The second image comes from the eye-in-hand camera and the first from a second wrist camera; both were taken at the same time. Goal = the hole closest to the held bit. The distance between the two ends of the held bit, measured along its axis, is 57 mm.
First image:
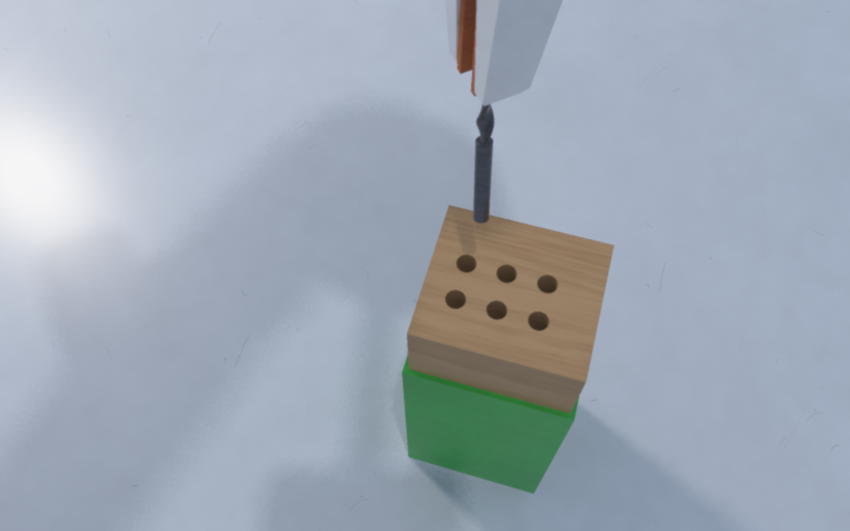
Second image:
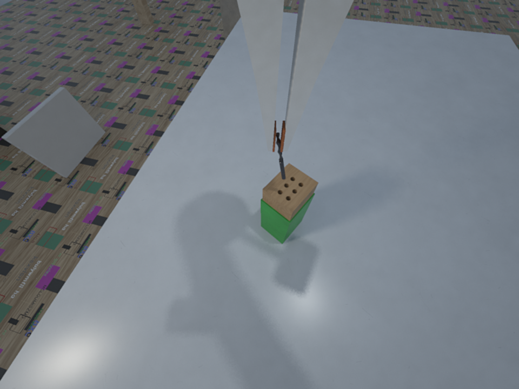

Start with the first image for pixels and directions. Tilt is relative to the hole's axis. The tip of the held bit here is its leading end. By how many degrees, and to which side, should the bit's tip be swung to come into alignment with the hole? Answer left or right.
3 degrees, left

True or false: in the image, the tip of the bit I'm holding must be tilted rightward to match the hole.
False

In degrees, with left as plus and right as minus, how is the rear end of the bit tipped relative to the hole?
+3°

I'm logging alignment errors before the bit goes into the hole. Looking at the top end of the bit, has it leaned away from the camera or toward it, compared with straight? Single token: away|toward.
away

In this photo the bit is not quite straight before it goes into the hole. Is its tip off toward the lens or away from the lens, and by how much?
Toward the lens, 11°

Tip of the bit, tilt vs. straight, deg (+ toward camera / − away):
11°

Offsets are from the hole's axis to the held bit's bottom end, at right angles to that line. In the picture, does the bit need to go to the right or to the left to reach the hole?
It needs to go to the left.

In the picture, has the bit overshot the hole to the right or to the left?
It has overshot to the right.
